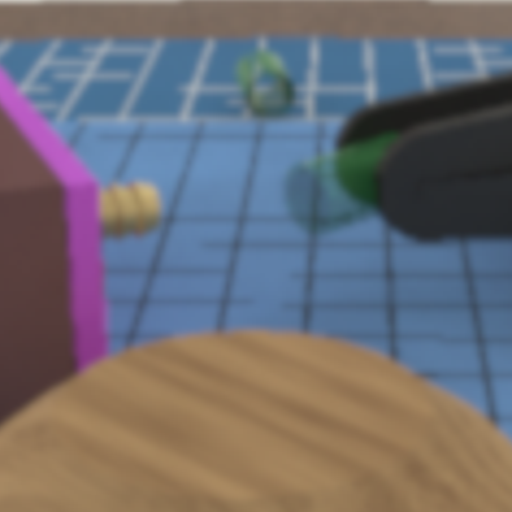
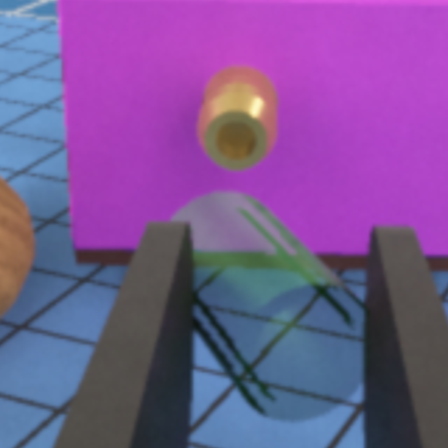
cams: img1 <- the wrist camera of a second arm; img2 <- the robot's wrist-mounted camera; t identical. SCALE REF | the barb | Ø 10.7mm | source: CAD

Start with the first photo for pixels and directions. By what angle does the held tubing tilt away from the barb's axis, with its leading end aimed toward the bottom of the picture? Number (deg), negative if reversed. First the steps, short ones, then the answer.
Leading end at (307, 199)
10 mm back along its center line: (345, 187)
If it were straight, that would be at (355, 193)
The difference has a component of 7.3 px toward the top of the picture
At about 5.09 px/mm, that's 7.3 / 5.09 = 1.4 mm
Its rear end leans asin(1.4 / 10) = 8° that way, so its leading end points toward the bottom of the picture
=> 8

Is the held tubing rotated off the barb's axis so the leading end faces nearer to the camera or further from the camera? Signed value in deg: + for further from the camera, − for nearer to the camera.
-20

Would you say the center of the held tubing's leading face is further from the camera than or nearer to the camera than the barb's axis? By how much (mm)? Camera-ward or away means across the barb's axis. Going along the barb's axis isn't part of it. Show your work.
The first photo: leading end at (307, 199), barb at (154, 207)
The second photo: leading end at (218, 252), barb at (236, 140)
Let g be the gap along the axis, d the offset away from the first photo's camera, and s the offset downward in the first photo
s ≈ 2.3 mm
In the first photo it looks 29.6 mm out along the axis: 0.97 g - 0.25 d = 29.6
In the second photo it looks -0.5 mm across the axis (right is positive): 0.97 d - 0.24 s = -0.5
Solving: g = 30.5 mm, d = 0.1 mm
=> 0.1 mm further
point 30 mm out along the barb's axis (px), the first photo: (303, 188)
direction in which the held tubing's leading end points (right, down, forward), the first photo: [-0.74, 0.28, -0.61]
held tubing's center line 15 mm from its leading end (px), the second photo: (265, 307)
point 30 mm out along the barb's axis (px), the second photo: (225, 231)
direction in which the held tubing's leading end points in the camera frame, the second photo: [-0.36, -0.42, 0.83]
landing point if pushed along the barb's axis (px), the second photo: (230, 156)
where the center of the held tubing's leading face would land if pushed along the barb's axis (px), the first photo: (155, 219)
